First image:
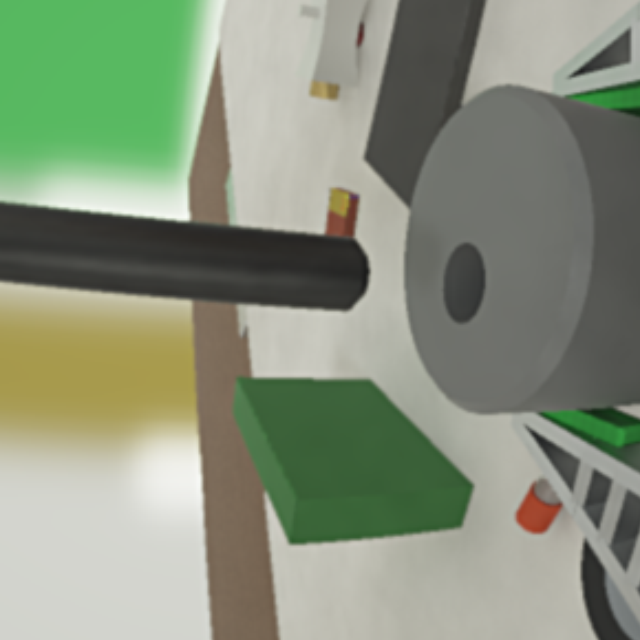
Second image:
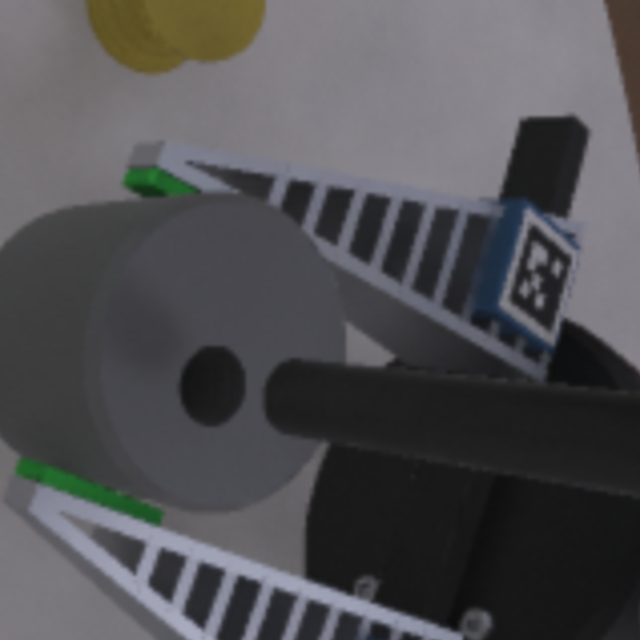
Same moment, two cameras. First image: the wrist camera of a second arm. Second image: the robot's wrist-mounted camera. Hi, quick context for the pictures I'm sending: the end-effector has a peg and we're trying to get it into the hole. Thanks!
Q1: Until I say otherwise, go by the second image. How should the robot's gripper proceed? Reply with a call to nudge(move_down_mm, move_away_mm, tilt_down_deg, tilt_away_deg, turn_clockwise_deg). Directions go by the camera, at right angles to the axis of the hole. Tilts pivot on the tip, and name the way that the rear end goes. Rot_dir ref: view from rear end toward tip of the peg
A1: nudge(0.0, 0.0, 0, 0, 0)
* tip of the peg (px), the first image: x=360, y=275
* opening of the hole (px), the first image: x=463, y=283
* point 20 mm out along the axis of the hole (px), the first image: x=276, y=268
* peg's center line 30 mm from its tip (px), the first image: x=38, y=245
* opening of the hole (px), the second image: x=213, y=386
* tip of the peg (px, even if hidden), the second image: x=285, y=395
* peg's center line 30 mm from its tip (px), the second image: x=534, y=430
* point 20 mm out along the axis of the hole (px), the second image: x=344, y=404
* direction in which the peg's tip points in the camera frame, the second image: [-0.53, -0.07, 0.85]
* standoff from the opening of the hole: 12 mm
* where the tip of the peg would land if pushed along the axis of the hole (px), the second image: x=213, y=386
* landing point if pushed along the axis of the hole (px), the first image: x=463, y=283
